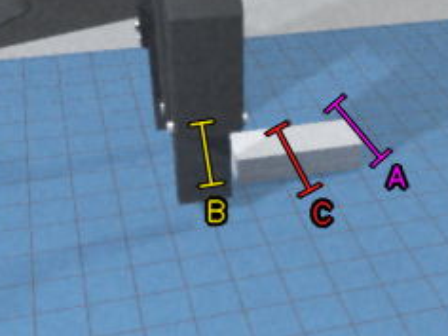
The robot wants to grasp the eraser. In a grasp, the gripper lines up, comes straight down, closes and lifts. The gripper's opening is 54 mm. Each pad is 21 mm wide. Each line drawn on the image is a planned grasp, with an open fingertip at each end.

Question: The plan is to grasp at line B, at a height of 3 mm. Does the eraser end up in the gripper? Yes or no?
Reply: No
